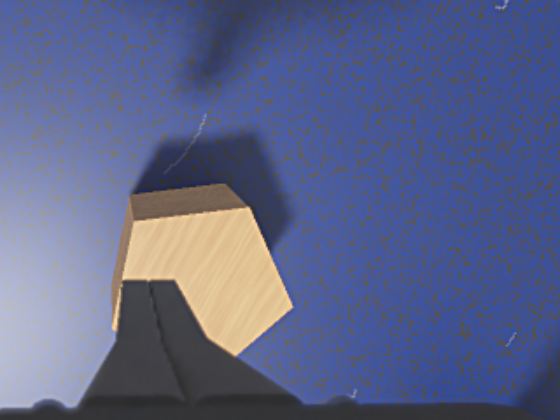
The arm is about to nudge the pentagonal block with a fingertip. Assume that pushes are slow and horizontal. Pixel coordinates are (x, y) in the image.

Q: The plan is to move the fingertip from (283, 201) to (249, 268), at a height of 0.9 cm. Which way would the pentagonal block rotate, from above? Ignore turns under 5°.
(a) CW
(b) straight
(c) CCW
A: a
